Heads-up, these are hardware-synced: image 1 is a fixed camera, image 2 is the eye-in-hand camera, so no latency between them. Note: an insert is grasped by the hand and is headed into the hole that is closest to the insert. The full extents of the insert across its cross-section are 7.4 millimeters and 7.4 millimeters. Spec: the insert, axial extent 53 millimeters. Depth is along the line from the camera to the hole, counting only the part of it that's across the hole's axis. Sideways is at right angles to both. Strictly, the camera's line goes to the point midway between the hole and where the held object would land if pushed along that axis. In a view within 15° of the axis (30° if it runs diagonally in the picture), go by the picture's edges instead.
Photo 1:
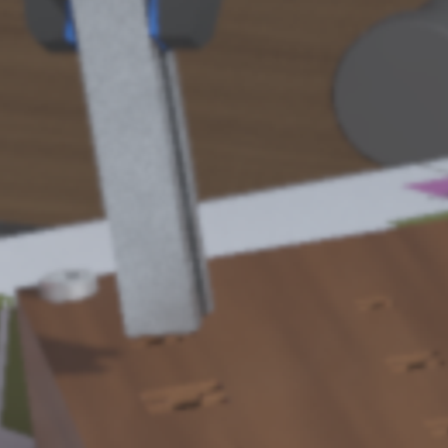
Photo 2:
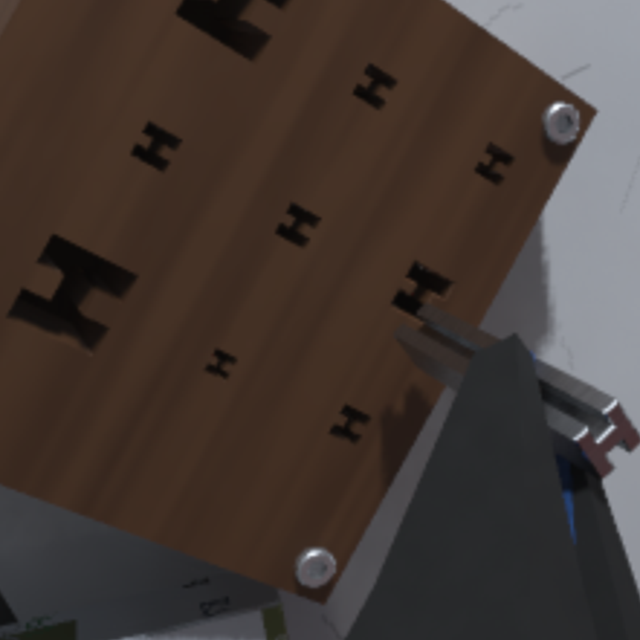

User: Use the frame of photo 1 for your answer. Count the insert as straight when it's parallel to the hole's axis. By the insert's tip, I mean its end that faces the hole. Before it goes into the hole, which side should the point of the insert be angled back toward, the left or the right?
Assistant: It should be angled back toward the left.
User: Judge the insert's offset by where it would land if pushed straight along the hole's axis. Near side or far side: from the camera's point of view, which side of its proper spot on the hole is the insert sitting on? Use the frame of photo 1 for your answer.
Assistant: Far side
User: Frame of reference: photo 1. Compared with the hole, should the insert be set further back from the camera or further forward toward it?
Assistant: Further forward
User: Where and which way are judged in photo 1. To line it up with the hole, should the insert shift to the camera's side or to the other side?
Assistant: the camera's side
